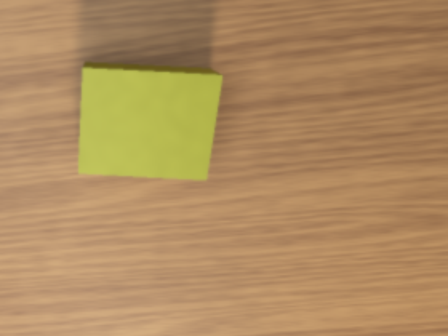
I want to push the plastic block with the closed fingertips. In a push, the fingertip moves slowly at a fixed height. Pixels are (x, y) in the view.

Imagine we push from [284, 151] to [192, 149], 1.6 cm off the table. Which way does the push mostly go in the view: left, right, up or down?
left

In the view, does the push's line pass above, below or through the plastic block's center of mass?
Below it

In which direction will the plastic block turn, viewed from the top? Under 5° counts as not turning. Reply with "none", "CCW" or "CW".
CW
